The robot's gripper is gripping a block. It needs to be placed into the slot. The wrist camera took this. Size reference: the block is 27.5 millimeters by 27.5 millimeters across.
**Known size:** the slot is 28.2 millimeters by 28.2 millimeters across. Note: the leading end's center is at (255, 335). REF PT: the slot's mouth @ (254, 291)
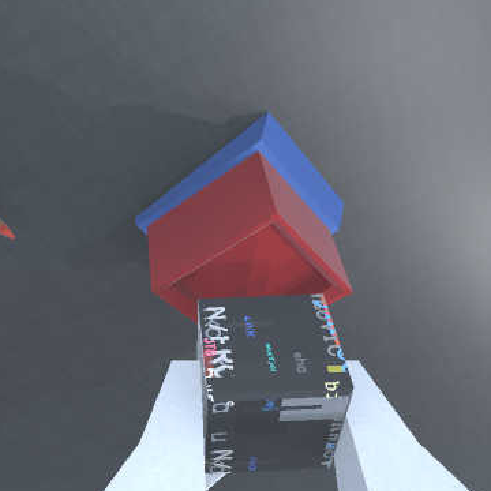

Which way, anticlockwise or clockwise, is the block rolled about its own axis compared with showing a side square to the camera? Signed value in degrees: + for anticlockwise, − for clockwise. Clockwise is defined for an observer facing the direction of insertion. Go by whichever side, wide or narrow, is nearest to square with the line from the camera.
-12

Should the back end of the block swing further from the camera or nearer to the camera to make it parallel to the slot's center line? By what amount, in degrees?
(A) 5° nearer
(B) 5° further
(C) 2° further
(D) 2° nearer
B

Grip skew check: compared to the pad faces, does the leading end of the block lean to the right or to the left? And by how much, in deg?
left, 3°

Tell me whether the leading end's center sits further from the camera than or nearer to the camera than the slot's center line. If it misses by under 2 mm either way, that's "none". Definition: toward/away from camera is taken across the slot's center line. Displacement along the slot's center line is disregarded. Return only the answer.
further

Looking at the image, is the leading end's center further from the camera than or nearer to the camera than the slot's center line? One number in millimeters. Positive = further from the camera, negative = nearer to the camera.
6.2
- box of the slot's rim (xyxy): [171, 229, 335, 342]
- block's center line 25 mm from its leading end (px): (273, 427)
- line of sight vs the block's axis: 49°
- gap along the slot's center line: 8.0 mm
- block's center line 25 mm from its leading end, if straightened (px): (276, 432)
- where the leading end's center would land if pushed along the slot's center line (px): (249, 309)
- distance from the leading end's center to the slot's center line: 6.5 mm
